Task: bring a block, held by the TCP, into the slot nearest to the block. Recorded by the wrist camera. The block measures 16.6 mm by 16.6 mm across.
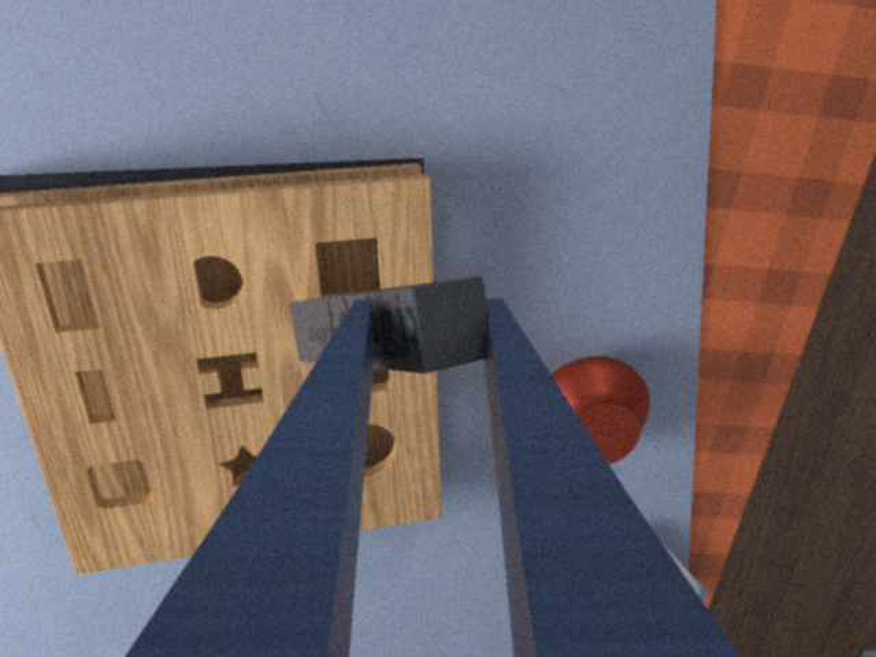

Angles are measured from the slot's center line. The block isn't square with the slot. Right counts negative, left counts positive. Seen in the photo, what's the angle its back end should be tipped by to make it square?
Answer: 22°
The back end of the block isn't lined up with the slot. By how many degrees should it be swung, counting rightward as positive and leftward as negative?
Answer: -22°
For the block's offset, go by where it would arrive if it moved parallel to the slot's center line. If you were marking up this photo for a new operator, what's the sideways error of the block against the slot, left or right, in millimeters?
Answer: Left, 12 mm
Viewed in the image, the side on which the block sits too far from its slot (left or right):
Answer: Left
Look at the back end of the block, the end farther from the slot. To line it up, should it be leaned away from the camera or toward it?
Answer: Away
